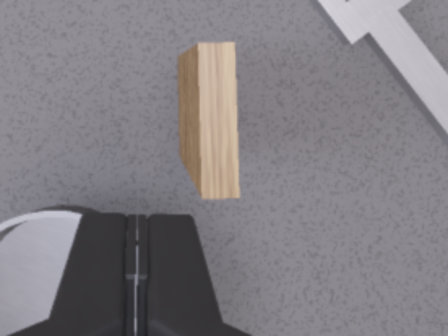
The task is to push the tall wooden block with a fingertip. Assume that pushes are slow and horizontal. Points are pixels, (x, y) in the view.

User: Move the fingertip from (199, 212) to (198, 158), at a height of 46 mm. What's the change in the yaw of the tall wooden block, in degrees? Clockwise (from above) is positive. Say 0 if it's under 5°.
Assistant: 0
